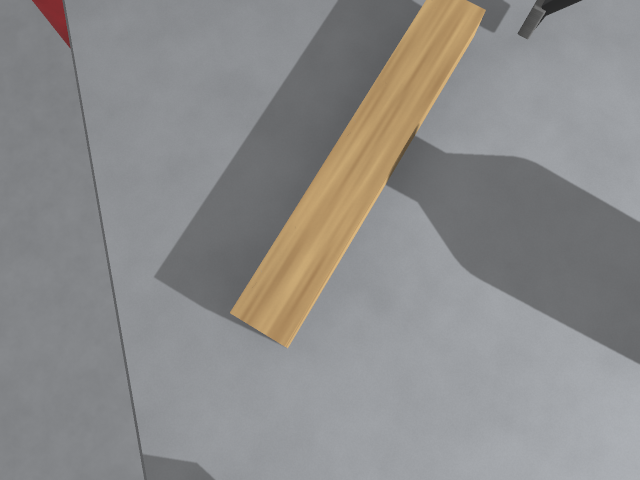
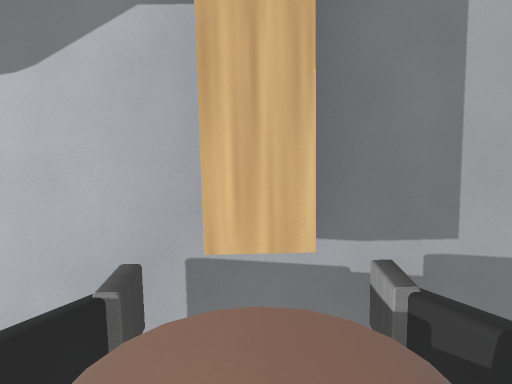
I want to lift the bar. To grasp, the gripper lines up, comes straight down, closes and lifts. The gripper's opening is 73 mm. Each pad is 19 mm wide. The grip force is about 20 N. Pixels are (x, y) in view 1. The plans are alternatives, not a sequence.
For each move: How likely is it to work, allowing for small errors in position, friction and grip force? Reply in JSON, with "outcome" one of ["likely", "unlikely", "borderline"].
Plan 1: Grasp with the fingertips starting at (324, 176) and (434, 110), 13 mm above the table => {"outcome": "unlikely"}
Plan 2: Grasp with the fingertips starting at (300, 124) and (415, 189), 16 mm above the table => {"outcome": "likely"}
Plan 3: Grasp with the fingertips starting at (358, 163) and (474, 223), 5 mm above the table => {"outcome": "unlikely"}
